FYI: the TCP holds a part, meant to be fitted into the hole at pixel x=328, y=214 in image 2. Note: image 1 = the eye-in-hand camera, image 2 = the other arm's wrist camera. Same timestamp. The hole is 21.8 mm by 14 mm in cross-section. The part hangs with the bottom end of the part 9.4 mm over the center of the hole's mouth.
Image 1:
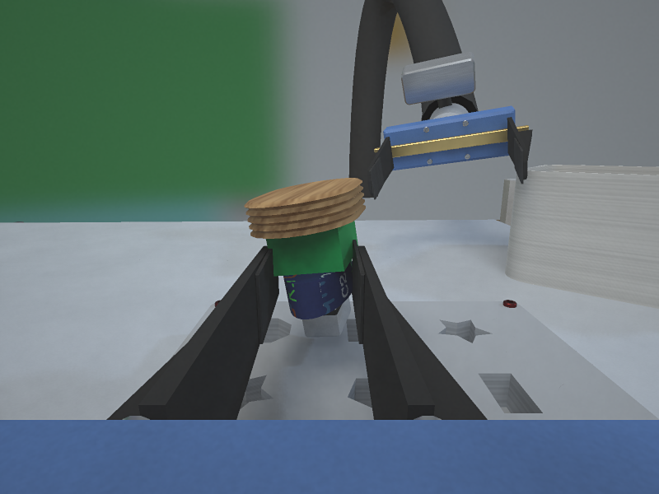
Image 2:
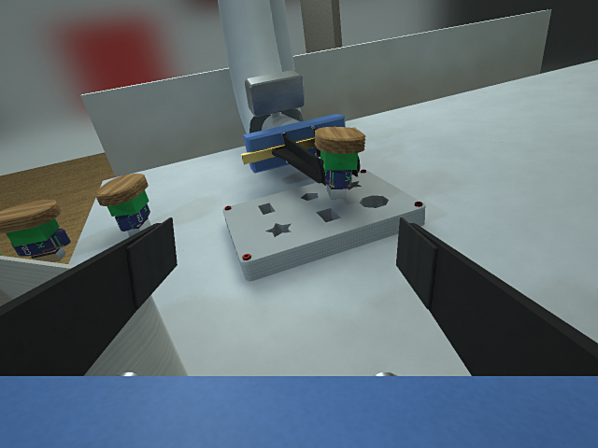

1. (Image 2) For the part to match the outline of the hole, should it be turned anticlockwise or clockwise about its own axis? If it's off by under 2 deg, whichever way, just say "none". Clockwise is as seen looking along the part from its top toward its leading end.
Anticlockwise

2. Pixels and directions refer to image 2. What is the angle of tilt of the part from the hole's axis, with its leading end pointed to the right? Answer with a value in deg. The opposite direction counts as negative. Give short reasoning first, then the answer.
Leading end at (336, 194)
50 mm back along its center line: (339, 137)
If it were straight, that would be at (330, 139)
The difference has a component of 8.9 px to the right
At about 1.23 px/mm, that's 8.9 / 1.23 = 7.2 mm
Its top leans asin(7.2 / 50) = 8° that way, so its leading end points to the left
=> -8

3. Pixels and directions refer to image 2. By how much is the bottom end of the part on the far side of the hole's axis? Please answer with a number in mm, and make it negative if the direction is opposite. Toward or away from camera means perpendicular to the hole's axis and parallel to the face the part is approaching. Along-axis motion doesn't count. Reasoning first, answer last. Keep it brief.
Image 2: leading end at (336, 194), hole at (328, 214)
Image 1: leading end at (329, 324), hole at (362, 329)
Let g be the gap along the axis, d the offset away from image 2's camera, and s the offset to the right in image 2
s ≈ 8.5 mm
In image 2 it looks 17.0 mm out along the axis: 0.88 g + 0.47 d - 0.01 s = 17.0
In image 1 it looks 1.6 mm out along the axis: 0.9 g - 0.42 d + 0.12 s = 1.6
Solving: g = 9.4 mm, d = 18.8 mm
=> 18.8

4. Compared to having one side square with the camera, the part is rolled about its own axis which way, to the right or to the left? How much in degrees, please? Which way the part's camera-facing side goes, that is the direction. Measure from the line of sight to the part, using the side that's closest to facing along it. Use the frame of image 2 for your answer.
11 deg right

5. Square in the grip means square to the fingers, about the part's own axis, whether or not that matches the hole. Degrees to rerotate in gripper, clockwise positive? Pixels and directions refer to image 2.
-14°

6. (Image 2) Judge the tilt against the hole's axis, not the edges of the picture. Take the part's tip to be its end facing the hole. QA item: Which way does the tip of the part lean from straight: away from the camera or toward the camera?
The tip leans 4° toward the camera.

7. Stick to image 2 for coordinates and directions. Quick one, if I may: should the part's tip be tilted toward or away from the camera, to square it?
Away
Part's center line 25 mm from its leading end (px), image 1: (319, 265)
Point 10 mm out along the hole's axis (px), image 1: (363, 308)
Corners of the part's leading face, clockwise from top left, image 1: (321, 313), (350, 312), (339, 336), (306, 337)
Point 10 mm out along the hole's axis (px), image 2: (327, 204)
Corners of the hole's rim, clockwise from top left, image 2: (316, 212), (330, 207), (341, 217), (325, 222)
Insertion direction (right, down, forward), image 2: [0.14, 0.86, 0.48]
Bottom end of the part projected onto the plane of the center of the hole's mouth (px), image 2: (337, 204)
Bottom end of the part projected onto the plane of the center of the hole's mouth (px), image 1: (329, 345)
